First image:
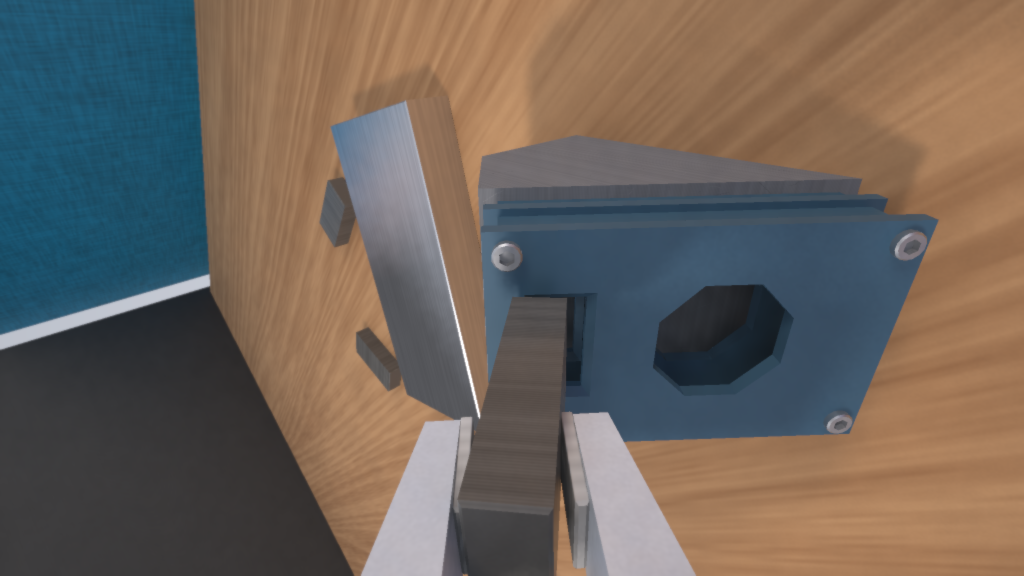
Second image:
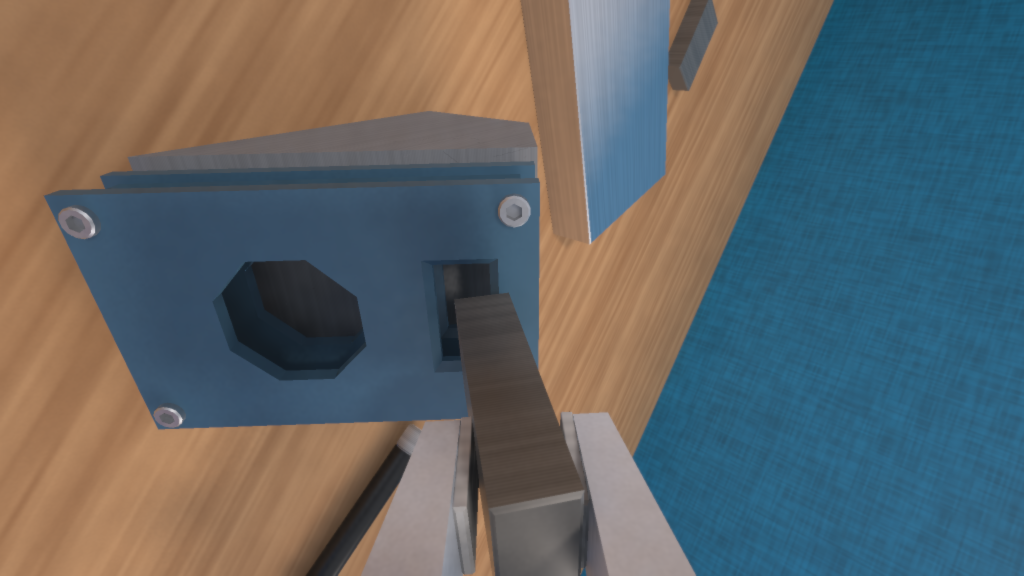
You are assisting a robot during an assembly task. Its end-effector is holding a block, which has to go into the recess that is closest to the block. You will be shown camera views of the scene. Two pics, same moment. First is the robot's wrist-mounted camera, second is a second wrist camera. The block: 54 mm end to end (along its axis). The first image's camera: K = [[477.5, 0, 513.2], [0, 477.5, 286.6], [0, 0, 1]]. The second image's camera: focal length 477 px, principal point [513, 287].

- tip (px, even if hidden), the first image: [540, 344]
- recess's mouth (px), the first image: [559, 348]
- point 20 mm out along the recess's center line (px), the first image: [569, 403]
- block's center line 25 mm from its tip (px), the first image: [530, 419]
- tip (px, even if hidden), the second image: [485, 343]
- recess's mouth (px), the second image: [463, 319]
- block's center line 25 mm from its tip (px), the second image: [503, 417]
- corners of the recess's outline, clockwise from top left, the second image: [430, 268], [489, 267], [493, 364], [441, 365]
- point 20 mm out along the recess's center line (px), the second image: [457, 371]
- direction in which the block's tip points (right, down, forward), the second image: [-0.19, -0.46, 0.87]
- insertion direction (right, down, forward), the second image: [-0.03, -0.47, 0.88]
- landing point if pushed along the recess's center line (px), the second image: [485, 333]
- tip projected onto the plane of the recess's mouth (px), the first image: [539, 334]
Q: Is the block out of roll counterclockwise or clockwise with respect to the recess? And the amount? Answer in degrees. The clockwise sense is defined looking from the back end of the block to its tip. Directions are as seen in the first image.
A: 1.3 deg counterclockwise
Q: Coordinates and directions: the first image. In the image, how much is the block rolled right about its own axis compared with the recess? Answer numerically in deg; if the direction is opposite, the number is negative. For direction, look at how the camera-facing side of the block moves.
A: -1.3
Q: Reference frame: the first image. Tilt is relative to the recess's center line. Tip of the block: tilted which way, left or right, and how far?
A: 9.0° to the right
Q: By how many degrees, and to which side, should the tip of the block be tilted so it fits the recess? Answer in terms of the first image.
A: 9.0° to the left
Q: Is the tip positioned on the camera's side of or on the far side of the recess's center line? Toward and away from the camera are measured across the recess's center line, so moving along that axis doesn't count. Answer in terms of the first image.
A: camera's side
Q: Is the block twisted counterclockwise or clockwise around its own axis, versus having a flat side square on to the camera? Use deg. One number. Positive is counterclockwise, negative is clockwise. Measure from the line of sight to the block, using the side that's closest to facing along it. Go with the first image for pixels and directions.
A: 7.4
